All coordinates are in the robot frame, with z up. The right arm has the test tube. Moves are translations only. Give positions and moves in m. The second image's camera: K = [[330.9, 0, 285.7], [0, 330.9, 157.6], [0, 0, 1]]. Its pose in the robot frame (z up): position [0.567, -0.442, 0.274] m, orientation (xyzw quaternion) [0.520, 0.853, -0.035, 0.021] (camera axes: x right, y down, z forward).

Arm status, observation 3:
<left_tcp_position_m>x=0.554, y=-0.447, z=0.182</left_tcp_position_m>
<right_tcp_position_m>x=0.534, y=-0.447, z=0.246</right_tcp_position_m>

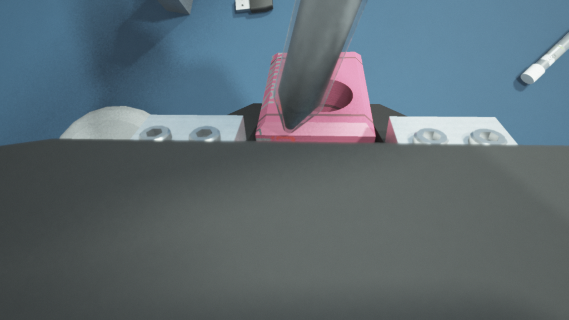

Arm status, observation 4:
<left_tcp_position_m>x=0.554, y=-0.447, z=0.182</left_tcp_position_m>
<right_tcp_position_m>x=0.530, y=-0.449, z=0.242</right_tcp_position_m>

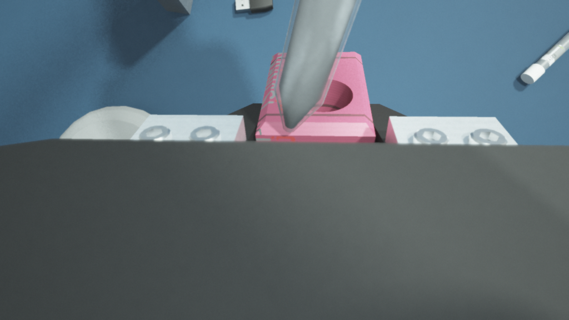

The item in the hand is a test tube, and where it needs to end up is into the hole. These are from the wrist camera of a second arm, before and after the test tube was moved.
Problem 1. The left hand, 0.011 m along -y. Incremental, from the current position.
x=0.000, y=-0.011, z=0.000
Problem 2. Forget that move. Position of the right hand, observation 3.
x=0.534, y=-0.447, z=0.246
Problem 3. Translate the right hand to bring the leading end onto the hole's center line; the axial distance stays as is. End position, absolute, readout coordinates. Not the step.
x=0.519, y=-0.447, z=0.234
